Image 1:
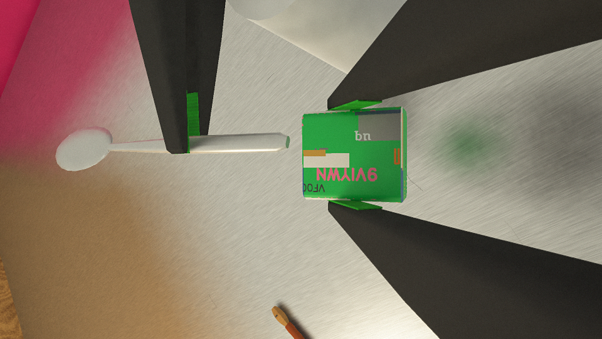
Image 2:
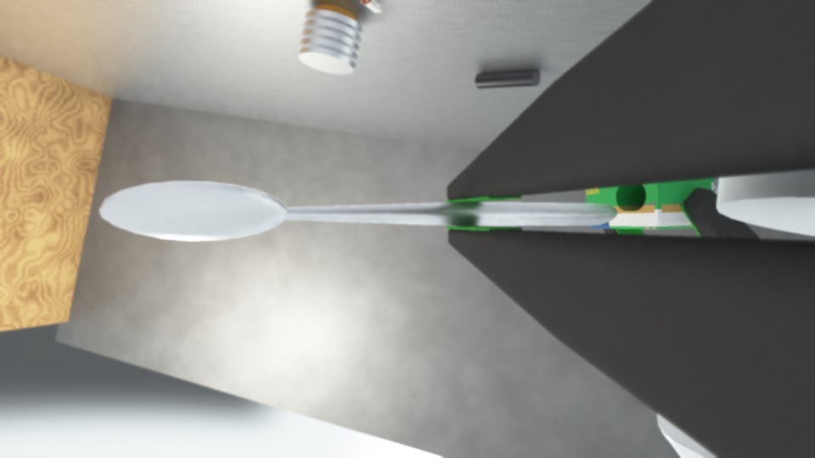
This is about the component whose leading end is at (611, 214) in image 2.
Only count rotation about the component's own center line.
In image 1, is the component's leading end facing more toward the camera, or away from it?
Toward
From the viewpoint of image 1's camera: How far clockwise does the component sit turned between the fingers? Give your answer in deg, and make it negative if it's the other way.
+28
